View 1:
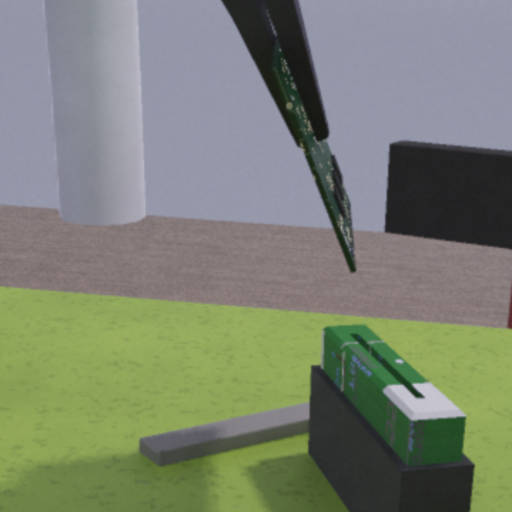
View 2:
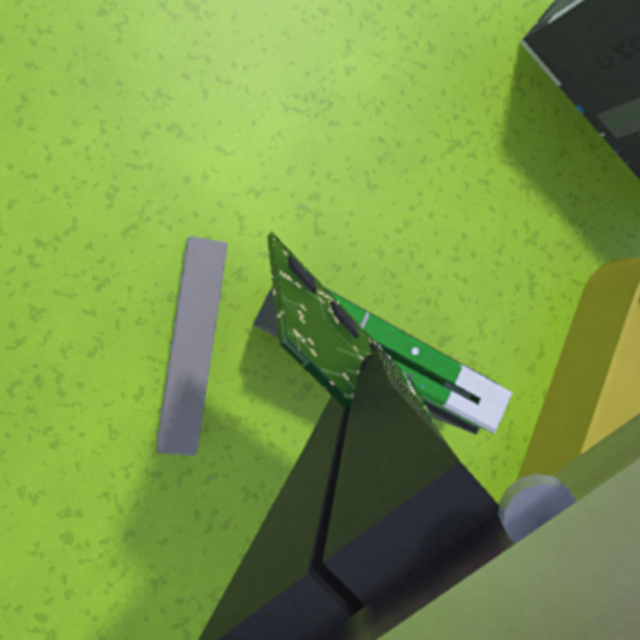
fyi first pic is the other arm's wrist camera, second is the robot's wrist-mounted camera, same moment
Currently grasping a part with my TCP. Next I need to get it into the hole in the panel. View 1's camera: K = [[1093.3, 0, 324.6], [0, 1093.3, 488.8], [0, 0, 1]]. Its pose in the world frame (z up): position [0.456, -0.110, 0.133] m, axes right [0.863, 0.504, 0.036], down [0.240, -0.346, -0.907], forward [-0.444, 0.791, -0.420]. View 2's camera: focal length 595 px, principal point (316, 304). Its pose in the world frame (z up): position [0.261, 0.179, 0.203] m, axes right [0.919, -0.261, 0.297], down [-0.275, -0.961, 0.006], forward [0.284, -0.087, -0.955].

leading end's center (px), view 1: (350, 236)
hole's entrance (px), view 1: (384, 363)
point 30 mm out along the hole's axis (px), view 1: (391, 250)
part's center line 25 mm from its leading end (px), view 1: (318, 153)
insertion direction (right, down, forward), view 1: [-0.04, 0.91, 0.42]
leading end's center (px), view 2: (344, 313)
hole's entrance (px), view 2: (409, 363)
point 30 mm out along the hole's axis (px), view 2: (462, 375)
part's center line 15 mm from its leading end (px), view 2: (355, 340)
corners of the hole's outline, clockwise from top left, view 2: (333, 317), (481, 398), (478, 405), (330, 325)
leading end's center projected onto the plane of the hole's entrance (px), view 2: (312, 311)
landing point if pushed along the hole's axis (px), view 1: (346, 327)

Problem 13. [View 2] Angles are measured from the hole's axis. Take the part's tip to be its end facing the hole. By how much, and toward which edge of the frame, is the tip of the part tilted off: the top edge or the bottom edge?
24° toward the top edge

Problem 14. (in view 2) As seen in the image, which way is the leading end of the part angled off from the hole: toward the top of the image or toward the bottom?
top

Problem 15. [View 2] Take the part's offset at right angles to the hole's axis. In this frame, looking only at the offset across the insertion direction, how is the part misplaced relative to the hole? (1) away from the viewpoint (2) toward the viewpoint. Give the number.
2

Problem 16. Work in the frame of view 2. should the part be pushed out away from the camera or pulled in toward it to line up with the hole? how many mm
pushed out away from the camera, 32.3 mm

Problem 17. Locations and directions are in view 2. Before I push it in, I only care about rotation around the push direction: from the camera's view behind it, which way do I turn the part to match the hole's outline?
Counterclockwise

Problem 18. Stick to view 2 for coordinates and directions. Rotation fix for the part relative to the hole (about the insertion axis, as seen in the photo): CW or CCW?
CCW

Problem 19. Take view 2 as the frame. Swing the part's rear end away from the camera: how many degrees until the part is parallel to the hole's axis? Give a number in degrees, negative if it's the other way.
6

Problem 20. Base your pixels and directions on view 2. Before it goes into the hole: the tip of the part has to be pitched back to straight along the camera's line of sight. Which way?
Toward the lens

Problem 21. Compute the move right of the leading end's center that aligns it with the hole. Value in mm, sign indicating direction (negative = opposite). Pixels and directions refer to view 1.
11.1

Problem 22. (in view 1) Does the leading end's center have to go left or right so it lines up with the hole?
right

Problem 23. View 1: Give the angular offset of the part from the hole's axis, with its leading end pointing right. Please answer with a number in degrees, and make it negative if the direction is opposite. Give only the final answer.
23

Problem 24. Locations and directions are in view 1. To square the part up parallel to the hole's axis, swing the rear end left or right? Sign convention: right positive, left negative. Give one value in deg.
23
